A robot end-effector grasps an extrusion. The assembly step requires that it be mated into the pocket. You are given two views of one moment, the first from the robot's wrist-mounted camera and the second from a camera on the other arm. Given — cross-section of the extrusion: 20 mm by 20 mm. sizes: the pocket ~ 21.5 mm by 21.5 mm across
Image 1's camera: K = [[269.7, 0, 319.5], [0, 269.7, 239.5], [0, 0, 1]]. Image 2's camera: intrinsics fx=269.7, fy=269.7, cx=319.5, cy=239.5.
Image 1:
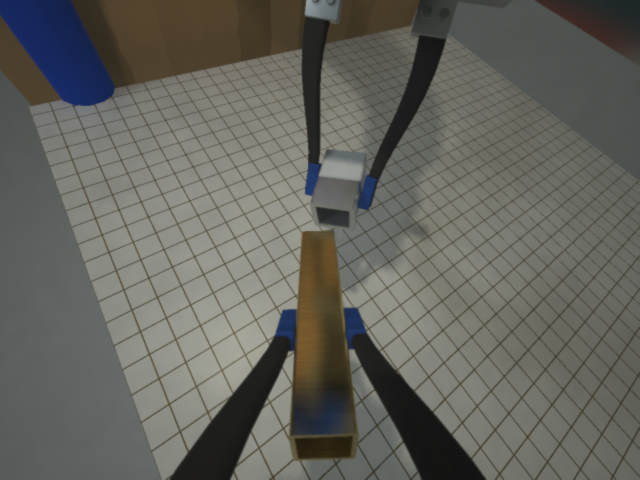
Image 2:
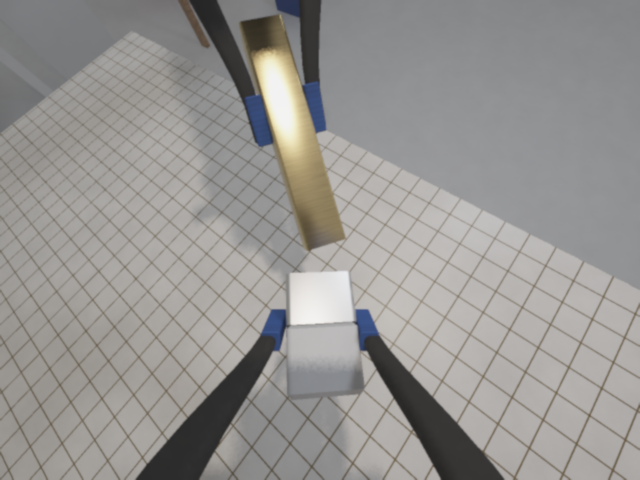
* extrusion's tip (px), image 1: (318, 244)
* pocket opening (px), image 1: (333, 218)
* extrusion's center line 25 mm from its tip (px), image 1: (319, 270)
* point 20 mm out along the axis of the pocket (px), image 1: (326, 245)
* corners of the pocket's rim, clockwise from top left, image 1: (315, 206), (349, 211), (349, 228), (318, 223)
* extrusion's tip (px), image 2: (323, 243)
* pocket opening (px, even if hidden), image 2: (316, 282)
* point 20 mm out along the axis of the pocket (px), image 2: (313, 244)
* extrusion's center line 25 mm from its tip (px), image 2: (309, 196)
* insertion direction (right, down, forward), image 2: [0.07, 0.89, -0.45]
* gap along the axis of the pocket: 20.3 mm
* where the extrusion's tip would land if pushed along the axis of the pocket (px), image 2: (326, 282)
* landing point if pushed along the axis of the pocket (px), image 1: (325, 216)

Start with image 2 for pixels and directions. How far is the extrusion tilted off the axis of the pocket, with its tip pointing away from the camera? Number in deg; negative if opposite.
+31

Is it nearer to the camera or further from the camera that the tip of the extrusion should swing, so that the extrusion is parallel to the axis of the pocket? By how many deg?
nearer, 31 degrees

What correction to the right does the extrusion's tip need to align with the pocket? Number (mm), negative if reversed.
-5.1

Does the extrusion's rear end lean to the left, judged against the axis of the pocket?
yes
